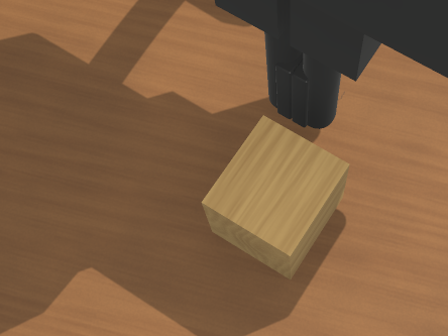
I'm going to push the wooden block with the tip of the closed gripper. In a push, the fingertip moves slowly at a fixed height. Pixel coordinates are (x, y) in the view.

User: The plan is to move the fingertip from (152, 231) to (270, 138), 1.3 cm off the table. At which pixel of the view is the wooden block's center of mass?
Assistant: (277, 199)

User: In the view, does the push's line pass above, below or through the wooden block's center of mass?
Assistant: Above it

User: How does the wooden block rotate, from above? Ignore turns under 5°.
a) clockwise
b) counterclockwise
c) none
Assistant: a
